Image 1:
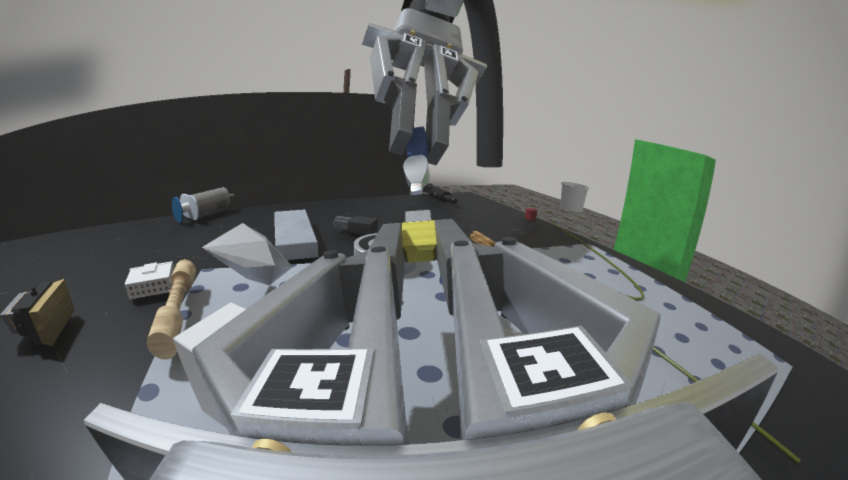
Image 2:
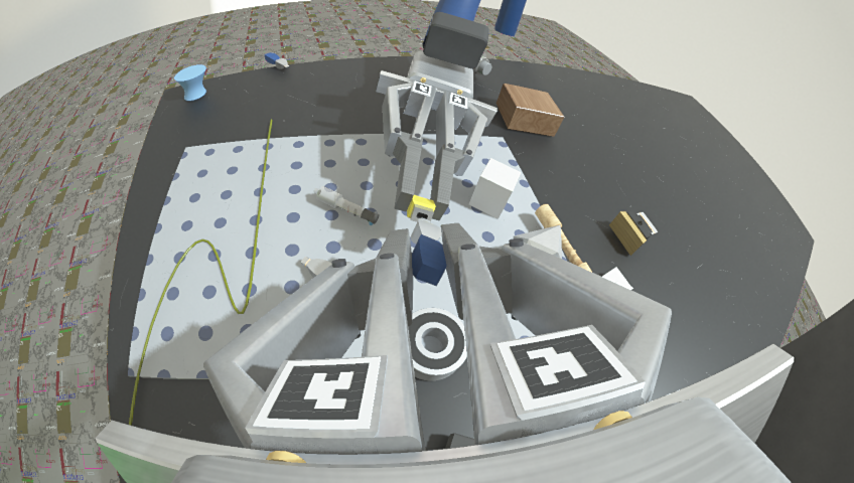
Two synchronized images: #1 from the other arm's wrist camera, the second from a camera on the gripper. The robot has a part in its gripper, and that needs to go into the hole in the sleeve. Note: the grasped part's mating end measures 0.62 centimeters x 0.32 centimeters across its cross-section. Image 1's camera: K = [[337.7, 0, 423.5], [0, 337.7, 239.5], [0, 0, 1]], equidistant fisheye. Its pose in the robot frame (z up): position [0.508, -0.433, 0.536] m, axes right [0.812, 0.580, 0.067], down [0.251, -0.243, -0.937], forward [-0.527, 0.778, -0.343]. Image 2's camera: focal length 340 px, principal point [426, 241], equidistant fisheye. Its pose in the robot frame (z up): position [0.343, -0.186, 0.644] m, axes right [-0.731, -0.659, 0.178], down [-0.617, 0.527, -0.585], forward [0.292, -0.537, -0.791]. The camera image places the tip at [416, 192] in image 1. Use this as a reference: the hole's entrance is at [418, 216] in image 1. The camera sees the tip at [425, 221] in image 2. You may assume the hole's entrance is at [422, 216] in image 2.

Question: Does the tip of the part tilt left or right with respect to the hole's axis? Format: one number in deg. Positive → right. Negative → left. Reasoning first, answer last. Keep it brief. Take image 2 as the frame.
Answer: Tip at [425, 221]
50 mm back along its center line: [428, 262]
If it were straight, that would be at [433, 260]
The difference has a component of 5.6 px left
At about 2.34 px/mm, that's 5.6 / 2.34 = 2.4 mm
Its tail end leans asin(2.4 / 50) = 3° that way, so its tip points right
=> +3
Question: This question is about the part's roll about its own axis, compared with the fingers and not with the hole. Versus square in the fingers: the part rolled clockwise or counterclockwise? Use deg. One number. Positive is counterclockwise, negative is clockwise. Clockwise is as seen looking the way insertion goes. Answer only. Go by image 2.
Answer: -31
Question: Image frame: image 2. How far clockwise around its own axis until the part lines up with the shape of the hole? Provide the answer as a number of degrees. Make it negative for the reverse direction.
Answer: -7
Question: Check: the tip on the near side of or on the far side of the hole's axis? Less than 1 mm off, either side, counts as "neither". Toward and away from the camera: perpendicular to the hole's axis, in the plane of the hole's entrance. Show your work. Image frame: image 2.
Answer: Image 2: tip at [425, 221], hole at [422, 216]
Image 1: tip at [416, 192], hole at [418, 216]
Let g be the gap along the axis, d the offset away from image 2's camera, and s the offset to the right in image 2
s ≈ 1.0 mm
In image 2 it looks 3.2 mm out along the axis: 0.33 g + 0.95 d - 0.01 s = 3.2
In image 1 it looks 12.7 mm out along the axis: 0.74 g - 0.6 d + 0.32 s = 12.7
Solving: g = 15.2 mm, d = -1.9 mm
=> near side
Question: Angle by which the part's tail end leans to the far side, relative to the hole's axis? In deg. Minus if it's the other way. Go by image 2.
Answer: +1
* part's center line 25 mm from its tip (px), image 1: [417, 163]
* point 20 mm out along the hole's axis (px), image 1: [416, 189]
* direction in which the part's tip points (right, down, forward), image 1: [0.01, 0.76, -0.65]
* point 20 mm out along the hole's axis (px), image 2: [424, 227]
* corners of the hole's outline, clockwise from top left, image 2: [417, 211], [428, 214], [426, 220], [415, 217]
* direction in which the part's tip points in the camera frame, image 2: [-0.04, -0.41, 0.91]
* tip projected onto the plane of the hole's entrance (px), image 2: [423, 213]
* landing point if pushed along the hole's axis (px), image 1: [418, 214]
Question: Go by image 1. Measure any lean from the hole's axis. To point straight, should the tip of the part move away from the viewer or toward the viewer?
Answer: away
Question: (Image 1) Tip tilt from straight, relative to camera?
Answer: 2° toward the camera.
